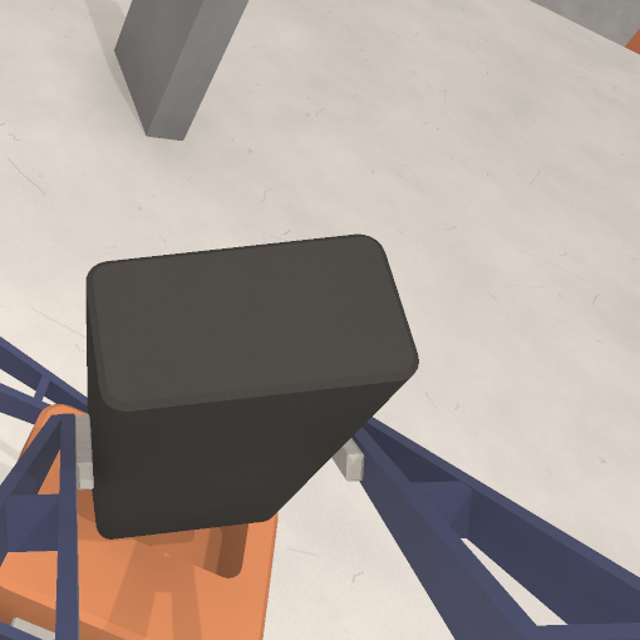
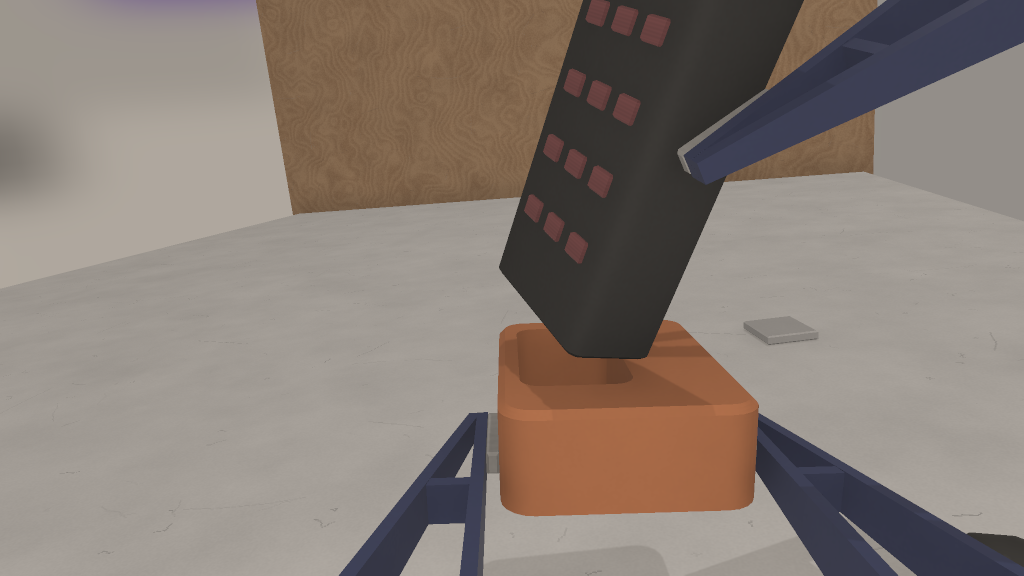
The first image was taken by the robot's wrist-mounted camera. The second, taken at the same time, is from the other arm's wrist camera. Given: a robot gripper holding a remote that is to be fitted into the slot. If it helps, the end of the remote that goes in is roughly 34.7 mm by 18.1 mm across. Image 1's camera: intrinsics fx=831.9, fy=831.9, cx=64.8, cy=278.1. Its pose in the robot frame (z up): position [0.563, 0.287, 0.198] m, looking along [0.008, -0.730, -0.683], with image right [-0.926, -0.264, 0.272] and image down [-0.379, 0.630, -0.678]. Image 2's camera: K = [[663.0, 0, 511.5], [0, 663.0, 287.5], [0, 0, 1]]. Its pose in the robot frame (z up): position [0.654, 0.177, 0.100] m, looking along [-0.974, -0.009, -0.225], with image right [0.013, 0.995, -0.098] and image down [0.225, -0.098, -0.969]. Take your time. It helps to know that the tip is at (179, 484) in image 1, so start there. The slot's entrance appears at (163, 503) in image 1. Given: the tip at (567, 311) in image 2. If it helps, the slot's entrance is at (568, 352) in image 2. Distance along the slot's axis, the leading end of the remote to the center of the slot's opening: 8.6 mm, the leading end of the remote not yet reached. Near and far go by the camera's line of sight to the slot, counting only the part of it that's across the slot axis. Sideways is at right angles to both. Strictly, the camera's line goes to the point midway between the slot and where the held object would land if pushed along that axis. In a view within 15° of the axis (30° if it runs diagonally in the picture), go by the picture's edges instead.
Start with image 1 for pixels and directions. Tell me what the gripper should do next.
Tilt the remote's tail end 4.2° right and 21.5° away from the camera, pivoting on its tip. Turn it 25.0° clockwise, as seen from its tail end. Then guide it straight in.
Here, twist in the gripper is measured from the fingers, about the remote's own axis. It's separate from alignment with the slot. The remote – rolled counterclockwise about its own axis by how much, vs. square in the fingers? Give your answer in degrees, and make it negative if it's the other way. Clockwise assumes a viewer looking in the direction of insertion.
+4.7
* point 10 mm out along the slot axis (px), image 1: (182, 481)
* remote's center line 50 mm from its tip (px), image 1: (212, 403)
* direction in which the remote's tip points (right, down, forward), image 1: [0.03, 0.45, 0.89]
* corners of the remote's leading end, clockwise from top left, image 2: (498, 268), (564, 275), (645, 359), (570, 357)
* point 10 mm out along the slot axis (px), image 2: (567, 304)
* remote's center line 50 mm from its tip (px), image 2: (662, 53)
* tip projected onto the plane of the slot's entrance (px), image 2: (567, 352)
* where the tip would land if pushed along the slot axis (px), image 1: (164, 502)
